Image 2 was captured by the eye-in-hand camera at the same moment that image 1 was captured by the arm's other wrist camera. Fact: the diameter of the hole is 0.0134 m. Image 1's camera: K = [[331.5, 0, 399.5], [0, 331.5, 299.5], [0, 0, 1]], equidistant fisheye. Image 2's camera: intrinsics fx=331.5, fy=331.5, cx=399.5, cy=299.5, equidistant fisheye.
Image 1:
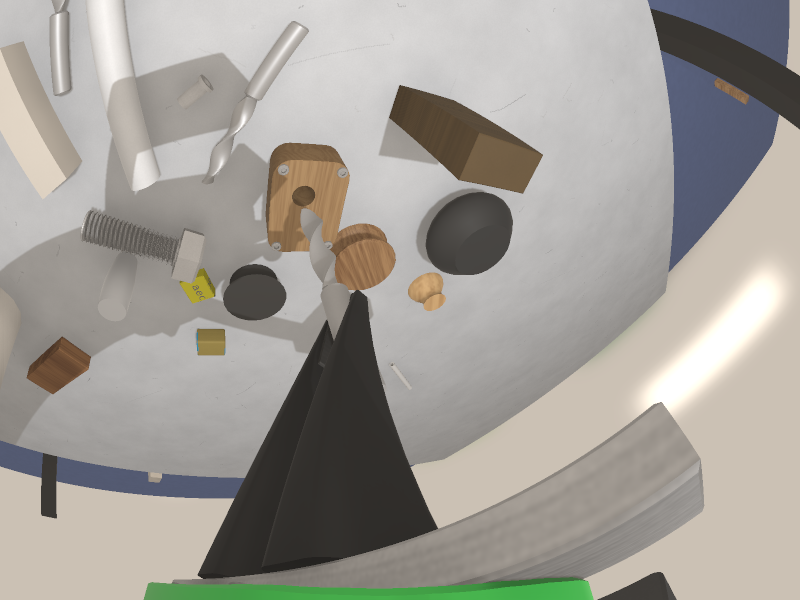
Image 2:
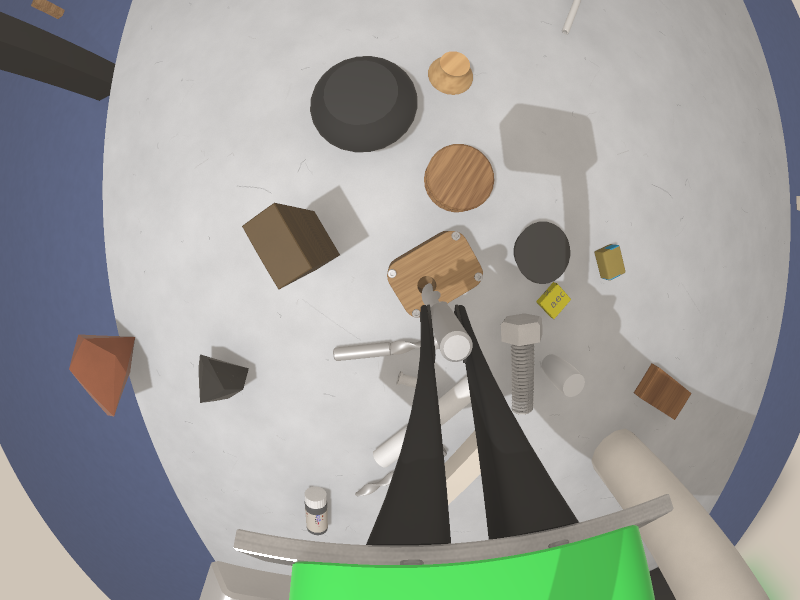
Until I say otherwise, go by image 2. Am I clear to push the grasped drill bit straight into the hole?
Yes. It's lined up and straight, so slide it straight in.
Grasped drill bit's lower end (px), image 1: [309, 214]
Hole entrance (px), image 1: [303, 196]
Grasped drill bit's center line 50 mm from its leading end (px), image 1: [330, 280]
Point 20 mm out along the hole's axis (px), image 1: [308, 214]
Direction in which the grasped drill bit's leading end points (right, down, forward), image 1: [-0.36, -0.71, 0.60]
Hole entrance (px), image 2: [426, 285]
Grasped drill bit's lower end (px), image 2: [428, 291]
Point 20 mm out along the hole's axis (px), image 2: [429, 290]
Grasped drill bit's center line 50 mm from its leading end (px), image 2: [438, 310]
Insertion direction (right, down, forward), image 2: [-0.01, -0.21, 0.98]
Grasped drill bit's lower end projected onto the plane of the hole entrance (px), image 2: [425, 286]
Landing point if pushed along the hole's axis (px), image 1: [303, 194]
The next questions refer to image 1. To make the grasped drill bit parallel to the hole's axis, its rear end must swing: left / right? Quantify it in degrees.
0°
